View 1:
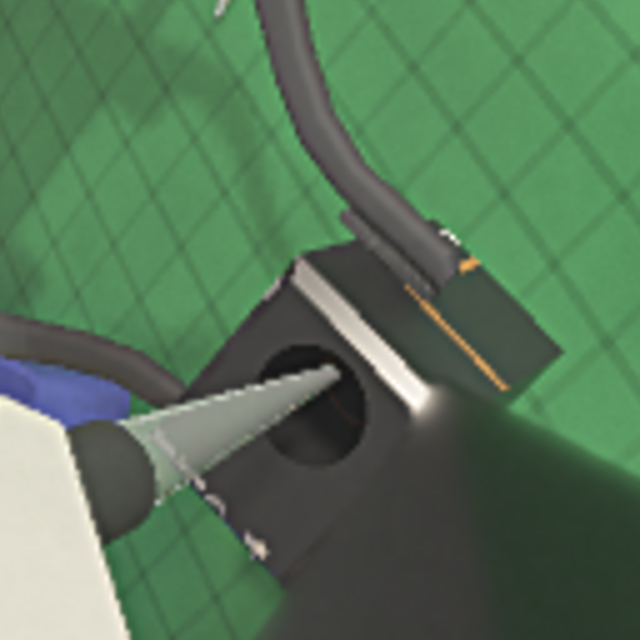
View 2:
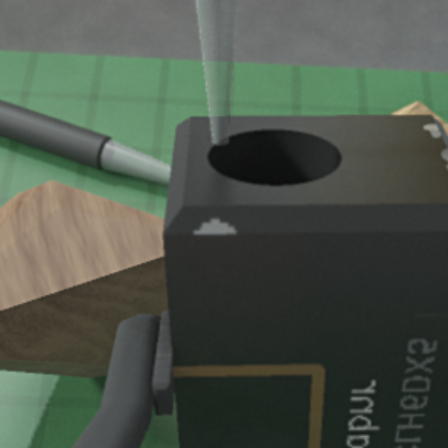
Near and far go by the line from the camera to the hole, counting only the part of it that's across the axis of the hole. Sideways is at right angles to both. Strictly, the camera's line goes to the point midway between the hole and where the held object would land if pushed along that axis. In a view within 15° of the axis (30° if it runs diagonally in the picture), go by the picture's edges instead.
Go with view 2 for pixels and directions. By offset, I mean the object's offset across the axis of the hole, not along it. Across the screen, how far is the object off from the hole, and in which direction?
6 mm to the left

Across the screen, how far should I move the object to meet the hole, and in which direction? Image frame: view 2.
6 mm to the right
